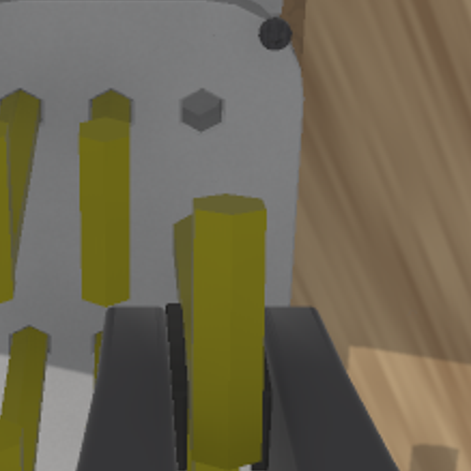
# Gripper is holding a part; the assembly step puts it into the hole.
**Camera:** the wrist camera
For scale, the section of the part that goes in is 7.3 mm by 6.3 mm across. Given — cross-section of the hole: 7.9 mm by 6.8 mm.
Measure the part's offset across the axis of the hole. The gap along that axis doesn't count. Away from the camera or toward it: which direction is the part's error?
Away from the camera.
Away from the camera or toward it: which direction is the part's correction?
Toward the camera.
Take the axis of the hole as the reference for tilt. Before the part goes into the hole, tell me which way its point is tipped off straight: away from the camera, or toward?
Away
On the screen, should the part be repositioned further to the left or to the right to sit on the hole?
It should be repositioned further to the right.
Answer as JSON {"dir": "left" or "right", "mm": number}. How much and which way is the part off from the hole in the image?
{"dir": "left", "mm": 3.2}
